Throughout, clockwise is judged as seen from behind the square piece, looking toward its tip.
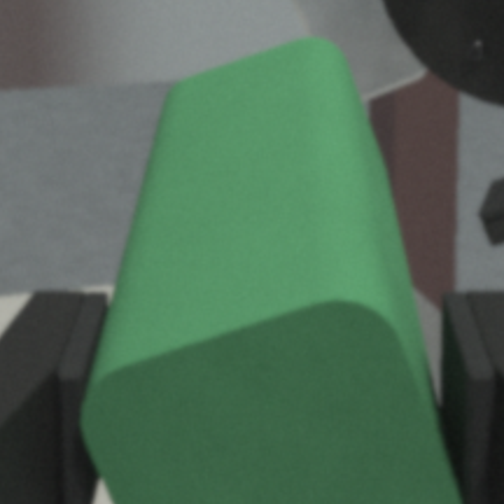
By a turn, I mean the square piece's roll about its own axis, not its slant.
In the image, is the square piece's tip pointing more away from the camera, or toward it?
Away
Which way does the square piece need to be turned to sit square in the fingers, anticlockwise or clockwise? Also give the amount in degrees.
Clockwise, 20°
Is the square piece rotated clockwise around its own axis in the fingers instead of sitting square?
No
